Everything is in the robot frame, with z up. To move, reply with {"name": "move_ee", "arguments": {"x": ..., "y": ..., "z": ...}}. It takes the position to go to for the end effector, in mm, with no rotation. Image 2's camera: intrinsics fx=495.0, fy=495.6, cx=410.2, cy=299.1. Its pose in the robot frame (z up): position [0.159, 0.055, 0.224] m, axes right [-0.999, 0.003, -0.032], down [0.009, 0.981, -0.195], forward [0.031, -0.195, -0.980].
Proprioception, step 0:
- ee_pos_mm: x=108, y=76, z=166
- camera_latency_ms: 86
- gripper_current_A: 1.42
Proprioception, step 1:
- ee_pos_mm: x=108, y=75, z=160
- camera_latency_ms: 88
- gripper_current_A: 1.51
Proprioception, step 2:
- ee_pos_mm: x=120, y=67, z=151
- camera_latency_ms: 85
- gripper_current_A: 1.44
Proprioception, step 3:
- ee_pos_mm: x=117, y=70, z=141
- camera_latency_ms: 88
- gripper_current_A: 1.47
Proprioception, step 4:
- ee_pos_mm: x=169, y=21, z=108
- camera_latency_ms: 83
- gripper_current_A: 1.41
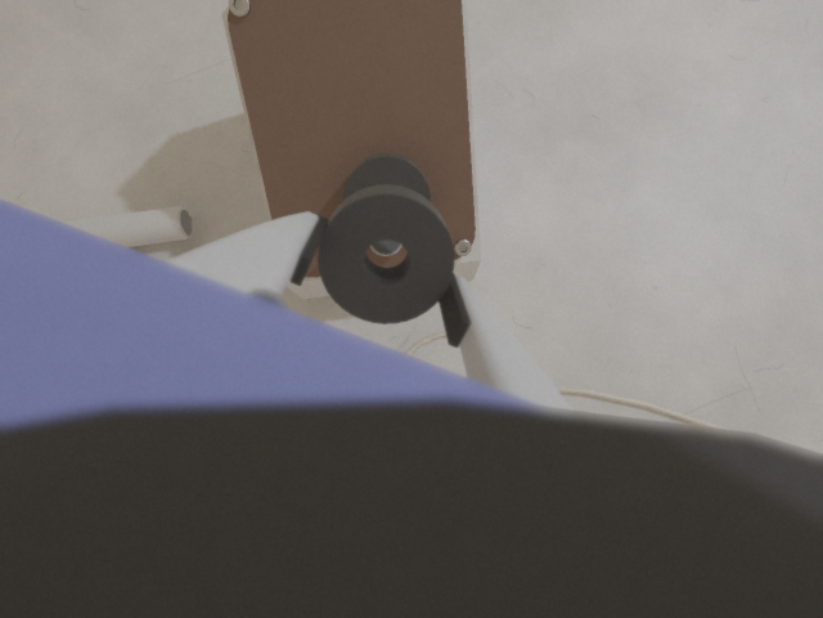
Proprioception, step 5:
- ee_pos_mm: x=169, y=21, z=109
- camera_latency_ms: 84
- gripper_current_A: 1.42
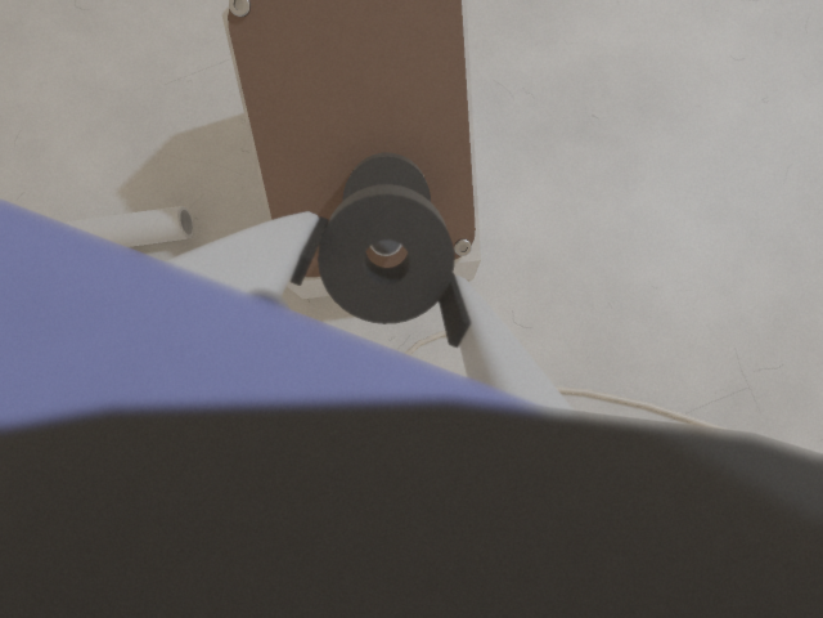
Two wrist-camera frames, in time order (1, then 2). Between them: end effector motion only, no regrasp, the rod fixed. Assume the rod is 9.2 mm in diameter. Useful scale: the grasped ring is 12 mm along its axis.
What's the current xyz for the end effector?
x=169, y=21, z=109

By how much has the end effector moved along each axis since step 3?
x=52, y=-49, z=-32

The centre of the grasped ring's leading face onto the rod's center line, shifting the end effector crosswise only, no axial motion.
{"name": "move_ee", "arguments": {"x": 169, "y": 21, "z": 109}}

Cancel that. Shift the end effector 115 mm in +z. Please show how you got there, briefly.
Now at x=169, y=21, z=109
Move by x=0, y=0, z=115
x: 169 + 0 = 169
y: 21 + 0 = 21
z: 109 + 115 = 224
Answer: {"name": "move_ee", "arguments": {"x": 169, "y": 21, "z": 224}}
